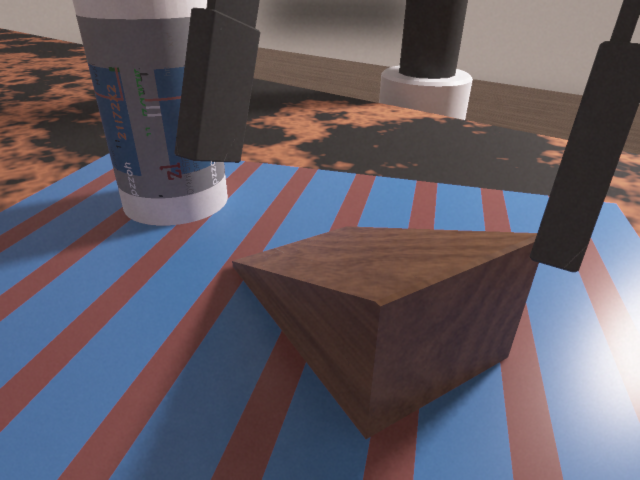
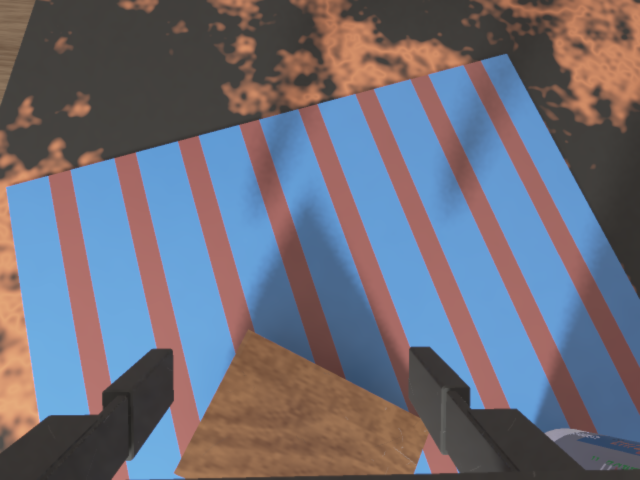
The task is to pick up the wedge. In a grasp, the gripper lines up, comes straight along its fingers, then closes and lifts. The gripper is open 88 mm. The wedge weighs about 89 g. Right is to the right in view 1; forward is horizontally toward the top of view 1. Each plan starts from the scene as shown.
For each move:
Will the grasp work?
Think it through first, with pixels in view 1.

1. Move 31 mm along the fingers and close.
Open fingertips: (205, 260) and (490, 381)
Their height above the table: 32 mm
Way in: clear.
The fingers overlap it by 20 mm from their tips.
They meet a corner or a slope.
That's too steep for friction to hold.
Answer: No.

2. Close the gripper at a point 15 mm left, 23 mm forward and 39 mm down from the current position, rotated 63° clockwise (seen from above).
Open fingertips: (274, 369) and (310, 211)
Their height above the table: 22 mm
Way in: clear.
The fingers overlap it by 24 mm from their tips.
They meet a corner or a slope.
That's too steep for friction to hold.
Answer: No.

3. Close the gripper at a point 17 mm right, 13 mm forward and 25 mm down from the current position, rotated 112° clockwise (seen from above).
Open fingertips: (272, 306) and (486, 216)
Their height above the table: 36 mm
Way in: clear.
The fingers overlap it by 9 mm from their tips.
Width at the pads: 59 mm
Once gripped, the pads press on it about 5° from head-on.
Weight: about 89 g
Center of mass: (379, 293)
The pads can hold that.
Answer: Yes.

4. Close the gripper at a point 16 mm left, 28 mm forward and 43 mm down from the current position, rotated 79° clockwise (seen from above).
Open fingertips: (228, 356) and (336, 217)
Their height above the table: 18 mm
Way in: clear.
The fingers overlap it by 19 mm from their tips.
They meet a corner or a slope.
That's too steep for friction to hold.
Answer: No.

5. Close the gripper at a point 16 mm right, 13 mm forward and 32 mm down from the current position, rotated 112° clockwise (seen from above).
Open fingertips: (269, 325) and (480, 231)
Their height above the table: 30 mm
Way in: clear.
The fingers overlap it by 17 mm from their tips.
Width at the pads: 60 mm
Once gripped, the pads press on it about 5° from head-on.
Weight: about 89 g
Center of mass: (379, 293)
The pads can hold that.
Answer: Yes.

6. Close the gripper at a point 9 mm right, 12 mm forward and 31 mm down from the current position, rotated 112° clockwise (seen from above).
Open fingertips: (245, 328) and (464, 232)
Their height above the table: 30 mm
Way in: clear.
The fingers overlap it by 15 mm from their tips.
Width at the pads: 60 mm
Once gripped, the pads press on it about 5° from head-on.
Weight: about 89 g
Center of mass: (379, 293)
The pads can hold that.
Answer: Yes.
